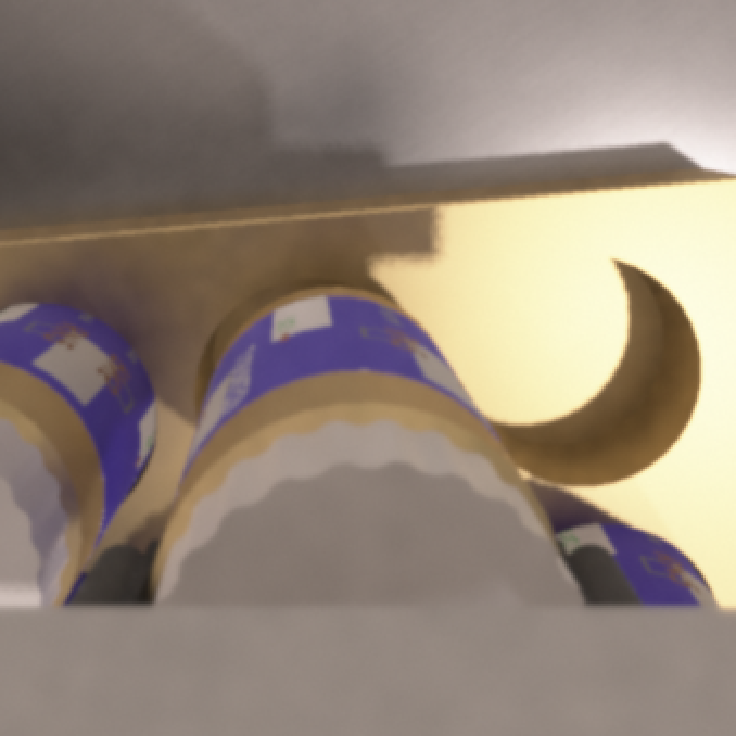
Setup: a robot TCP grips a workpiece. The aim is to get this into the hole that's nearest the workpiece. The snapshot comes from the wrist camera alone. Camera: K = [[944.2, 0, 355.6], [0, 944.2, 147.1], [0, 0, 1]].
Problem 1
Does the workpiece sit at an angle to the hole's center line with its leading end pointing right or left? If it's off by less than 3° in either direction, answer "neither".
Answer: Left
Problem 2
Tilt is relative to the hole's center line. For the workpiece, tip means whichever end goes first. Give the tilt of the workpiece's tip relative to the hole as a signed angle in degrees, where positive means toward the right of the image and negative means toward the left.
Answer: -4°
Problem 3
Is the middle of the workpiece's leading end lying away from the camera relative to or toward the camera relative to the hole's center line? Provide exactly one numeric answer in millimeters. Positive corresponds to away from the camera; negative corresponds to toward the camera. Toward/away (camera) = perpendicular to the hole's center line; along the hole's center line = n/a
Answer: -2.9
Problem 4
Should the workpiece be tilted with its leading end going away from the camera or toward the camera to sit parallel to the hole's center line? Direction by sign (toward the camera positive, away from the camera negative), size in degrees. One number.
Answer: +1
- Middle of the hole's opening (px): (312, 395)
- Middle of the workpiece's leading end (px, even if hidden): (331, 406)
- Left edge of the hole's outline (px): (195, 382)
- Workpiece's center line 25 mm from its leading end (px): (338, 454)
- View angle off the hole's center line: 18°
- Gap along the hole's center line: 14.0 mm
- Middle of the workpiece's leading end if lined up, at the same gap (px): (308, 419)
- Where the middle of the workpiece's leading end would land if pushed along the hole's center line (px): (333, 383)
